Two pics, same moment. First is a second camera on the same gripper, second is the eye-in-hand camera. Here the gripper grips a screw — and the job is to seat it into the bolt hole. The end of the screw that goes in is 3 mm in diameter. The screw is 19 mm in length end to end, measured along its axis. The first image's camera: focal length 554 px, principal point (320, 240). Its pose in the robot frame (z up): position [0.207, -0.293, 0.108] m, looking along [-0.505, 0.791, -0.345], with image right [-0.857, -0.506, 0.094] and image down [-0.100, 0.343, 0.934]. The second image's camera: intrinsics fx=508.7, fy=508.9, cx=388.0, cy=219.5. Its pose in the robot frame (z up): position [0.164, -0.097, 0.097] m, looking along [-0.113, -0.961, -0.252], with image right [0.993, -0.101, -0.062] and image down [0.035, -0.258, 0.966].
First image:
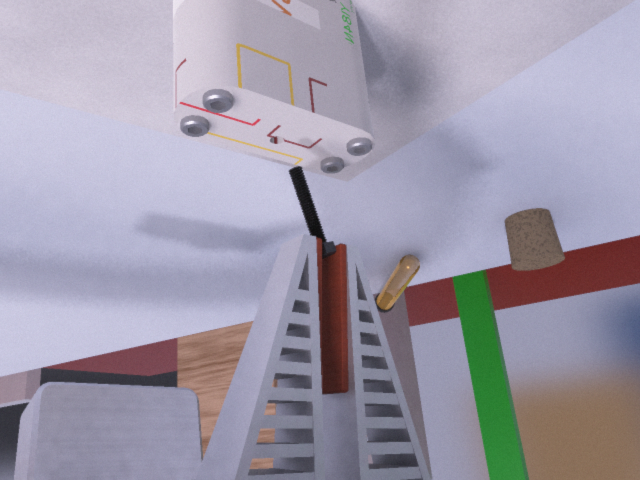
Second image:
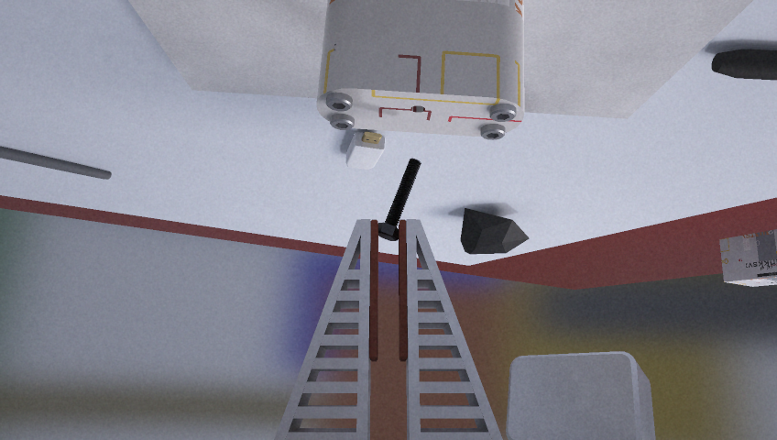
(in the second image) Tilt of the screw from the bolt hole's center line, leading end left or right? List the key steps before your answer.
Leading end at (415, 161)
10 mm back along its center line: (400, 200)
If it were straight, that would be at (413, 203)
The difference has a component of 13.3 px left
At about 4.49 px/mm, that's 13.3 / 4.49 = 3.0 mm
Its rear end leans asin(3.0 / 10) = 17° that way, so its leading end points right
So: Right

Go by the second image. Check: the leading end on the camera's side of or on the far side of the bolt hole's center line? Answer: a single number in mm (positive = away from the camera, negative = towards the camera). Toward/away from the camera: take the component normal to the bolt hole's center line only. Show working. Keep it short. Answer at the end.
The second image: leading end at (415, 161), bolt hole at (418, 109)
The first image: leading end at (295, 168), bolt hole at (277, 140)
Let g be the gap along the axis, d the offset away from the second image's camera, and s the offset to the right in the second image
s ≈ 0.1 mm
In the second image it looks 11.6 mm out along the axis: 0.89 g + 0.45 d = 11.6
In the first image it looks 6.0 mm out along the axis: 0.86 g - 0.43 d - 0.28 s = 6.0
Solving: g = 10.0 mm, d = 6.0 mm
So: 6.0

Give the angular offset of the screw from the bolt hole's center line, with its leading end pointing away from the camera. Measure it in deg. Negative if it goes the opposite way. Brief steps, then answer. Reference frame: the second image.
If it were straight, the screw would be seen about 69° from end-on
It's seen about 68° from end-on
Its rear end leans 69 - 68 = 1° towards the camera, so its leading end points away from the camera
So: 1

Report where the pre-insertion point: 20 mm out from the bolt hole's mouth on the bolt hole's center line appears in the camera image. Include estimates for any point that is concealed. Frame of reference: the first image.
(283, 224)

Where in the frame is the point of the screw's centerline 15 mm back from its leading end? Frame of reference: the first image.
(318, 237)

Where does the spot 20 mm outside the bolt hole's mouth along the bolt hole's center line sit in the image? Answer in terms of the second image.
(413, 195)

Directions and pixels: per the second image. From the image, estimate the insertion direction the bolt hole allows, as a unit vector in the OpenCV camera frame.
[0.06, -0.97, 0.25]

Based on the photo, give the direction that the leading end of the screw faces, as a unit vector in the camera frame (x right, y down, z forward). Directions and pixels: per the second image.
[0.36, -0.90, 0.25]

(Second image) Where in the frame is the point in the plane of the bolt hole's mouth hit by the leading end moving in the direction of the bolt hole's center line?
(417, 121)

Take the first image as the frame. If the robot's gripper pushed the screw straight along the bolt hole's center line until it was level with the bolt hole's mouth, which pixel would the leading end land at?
(291, 126)

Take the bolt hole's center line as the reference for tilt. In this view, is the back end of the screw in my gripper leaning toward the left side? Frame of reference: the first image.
No
